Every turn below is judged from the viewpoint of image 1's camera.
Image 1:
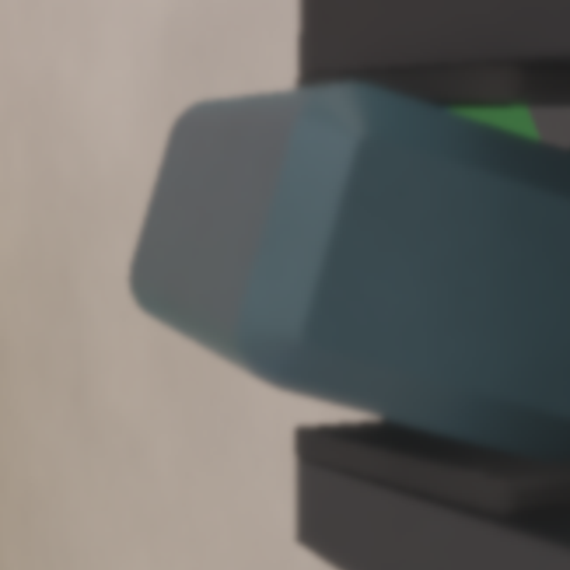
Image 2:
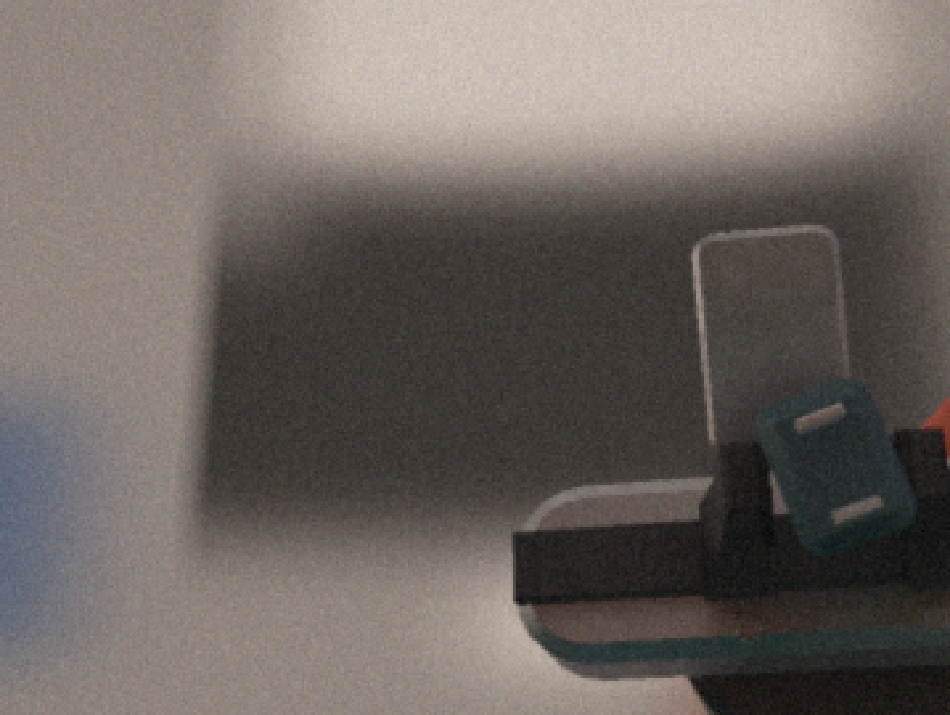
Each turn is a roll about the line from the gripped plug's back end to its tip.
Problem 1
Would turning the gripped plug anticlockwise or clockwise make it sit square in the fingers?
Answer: anticlockwise

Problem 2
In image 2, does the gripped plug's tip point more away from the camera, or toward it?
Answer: toward
